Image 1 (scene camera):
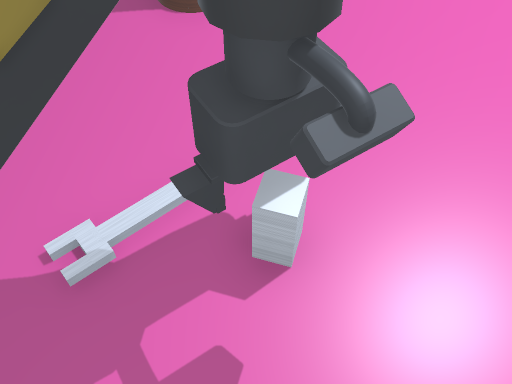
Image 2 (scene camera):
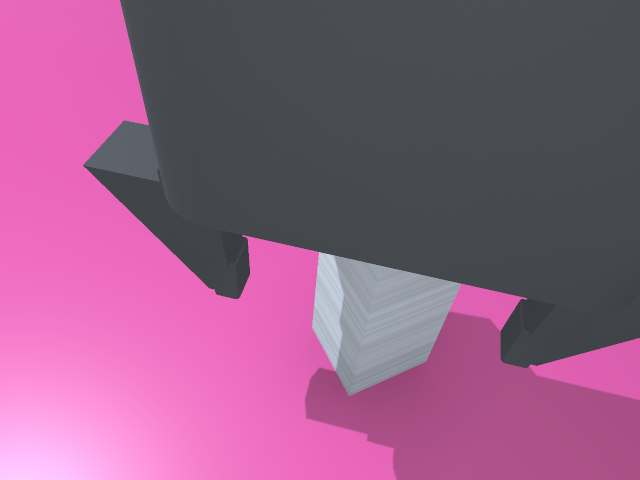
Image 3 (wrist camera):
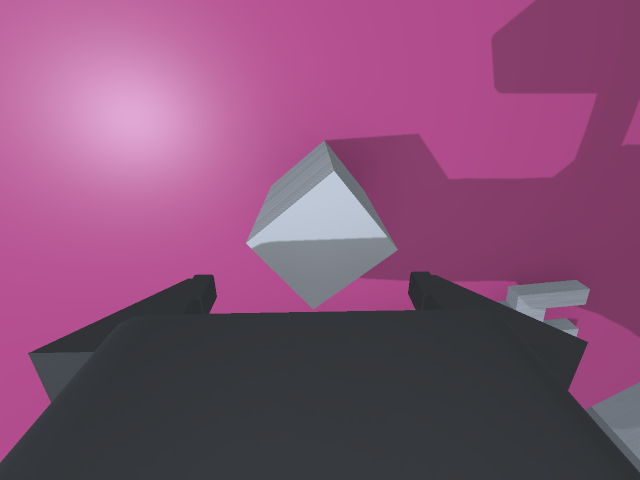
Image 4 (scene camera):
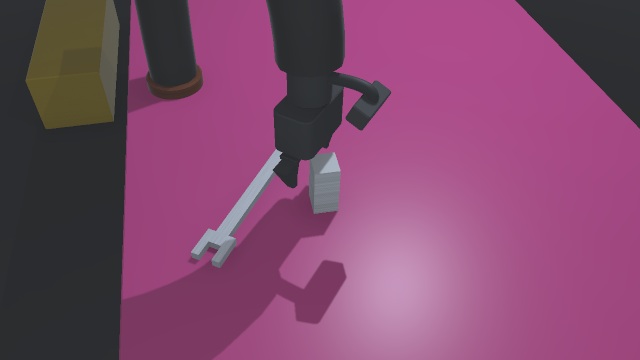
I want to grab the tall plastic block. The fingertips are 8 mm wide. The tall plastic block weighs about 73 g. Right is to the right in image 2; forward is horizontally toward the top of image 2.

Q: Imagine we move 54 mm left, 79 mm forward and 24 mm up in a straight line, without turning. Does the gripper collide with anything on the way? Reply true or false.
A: true
